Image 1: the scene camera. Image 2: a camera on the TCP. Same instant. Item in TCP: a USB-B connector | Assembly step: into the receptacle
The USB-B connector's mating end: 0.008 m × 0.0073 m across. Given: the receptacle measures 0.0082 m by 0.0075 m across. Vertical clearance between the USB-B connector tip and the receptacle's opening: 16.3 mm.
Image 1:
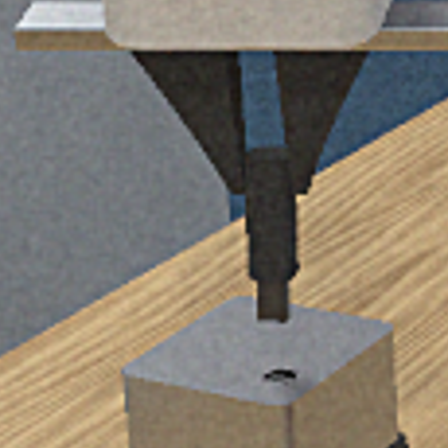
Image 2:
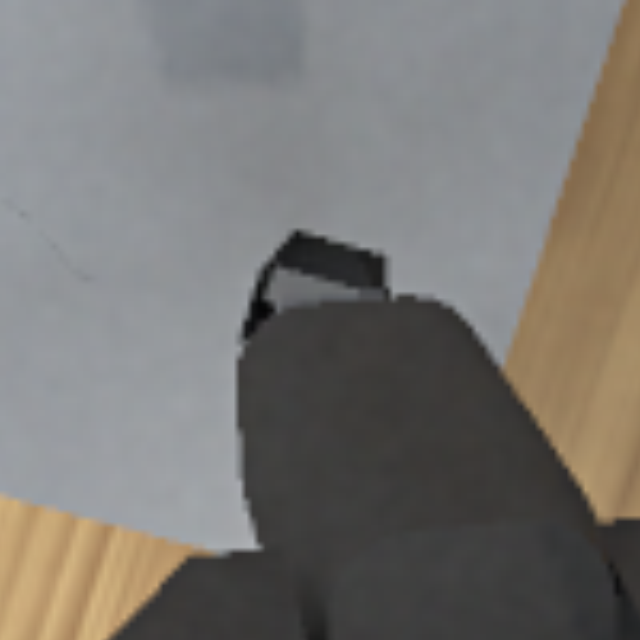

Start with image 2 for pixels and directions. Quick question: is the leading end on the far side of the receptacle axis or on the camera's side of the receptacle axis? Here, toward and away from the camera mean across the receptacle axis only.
camera's side
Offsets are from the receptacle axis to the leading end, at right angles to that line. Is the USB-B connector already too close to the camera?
Yes
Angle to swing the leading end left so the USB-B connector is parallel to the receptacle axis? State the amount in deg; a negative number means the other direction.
-2
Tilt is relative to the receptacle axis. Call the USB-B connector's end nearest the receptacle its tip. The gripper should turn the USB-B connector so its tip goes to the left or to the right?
So the tip goes to the right.
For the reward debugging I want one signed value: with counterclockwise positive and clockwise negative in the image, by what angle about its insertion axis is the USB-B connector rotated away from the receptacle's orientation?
20°
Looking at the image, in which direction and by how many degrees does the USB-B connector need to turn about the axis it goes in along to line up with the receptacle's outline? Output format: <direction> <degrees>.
clockwise 20
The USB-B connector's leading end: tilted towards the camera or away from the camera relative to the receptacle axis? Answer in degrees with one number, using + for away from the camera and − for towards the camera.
1
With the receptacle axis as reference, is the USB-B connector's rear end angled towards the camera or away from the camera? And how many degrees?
1° towards
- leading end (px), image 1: (275, 317)
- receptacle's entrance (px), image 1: (281, 375)
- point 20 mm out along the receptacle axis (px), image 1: (276, 306)
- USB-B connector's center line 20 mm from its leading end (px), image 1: (272, 246)
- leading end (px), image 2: (333, 359)
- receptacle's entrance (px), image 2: (321, 301)
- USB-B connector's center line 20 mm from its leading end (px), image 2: (384, 469)
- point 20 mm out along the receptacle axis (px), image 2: (357, 402)
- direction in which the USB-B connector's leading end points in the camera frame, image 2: [-0.09, -0.18, 0.98]
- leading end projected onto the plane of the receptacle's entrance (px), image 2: (306, 280)
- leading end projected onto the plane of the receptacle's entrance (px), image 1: (279, 373)
